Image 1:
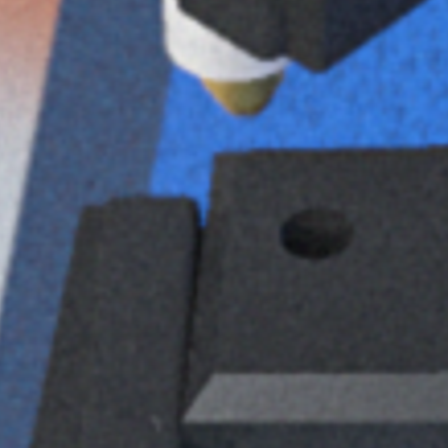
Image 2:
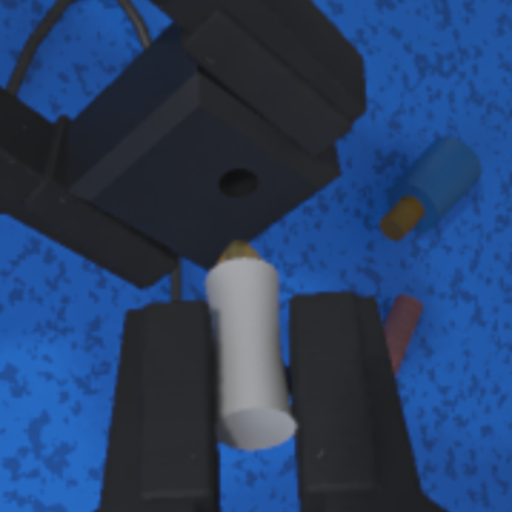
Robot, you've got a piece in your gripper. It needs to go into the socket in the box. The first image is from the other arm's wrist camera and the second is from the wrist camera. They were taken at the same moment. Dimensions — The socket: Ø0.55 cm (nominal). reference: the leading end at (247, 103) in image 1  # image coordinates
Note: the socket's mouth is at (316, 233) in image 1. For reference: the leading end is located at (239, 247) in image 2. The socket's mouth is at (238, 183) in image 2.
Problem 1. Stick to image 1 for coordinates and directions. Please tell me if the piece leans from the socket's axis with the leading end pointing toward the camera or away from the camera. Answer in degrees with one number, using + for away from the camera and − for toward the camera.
0.3
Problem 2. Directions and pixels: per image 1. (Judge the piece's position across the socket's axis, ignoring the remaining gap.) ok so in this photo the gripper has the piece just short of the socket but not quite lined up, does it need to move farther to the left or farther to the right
farther to the right
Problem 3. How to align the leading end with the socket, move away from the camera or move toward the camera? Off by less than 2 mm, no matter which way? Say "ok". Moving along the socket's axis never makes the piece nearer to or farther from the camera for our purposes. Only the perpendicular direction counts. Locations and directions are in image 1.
Away
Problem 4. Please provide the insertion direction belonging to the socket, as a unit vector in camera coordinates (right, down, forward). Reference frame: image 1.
[0.08, 0.65, 0.75]
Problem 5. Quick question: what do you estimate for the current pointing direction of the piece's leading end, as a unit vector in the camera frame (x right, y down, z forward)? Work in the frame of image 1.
[0.08, 0.65, 0.76]
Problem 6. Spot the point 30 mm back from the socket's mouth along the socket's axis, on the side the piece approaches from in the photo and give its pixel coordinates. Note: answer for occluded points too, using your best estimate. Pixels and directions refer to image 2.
(255, 363)
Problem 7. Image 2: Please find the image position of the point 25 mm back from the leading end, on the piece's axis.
(253, 420)
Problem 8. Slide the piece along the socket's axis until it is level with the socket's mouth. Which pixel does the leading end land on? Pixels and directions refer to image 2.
(230, 152)
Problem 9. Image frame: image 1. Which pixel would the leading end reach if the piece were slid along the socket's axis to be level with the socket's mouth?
(267, 282)
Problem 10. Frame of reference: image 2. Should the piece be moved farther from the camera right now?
Yes
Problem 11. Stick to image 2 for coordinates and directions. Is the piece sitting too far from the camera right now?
No
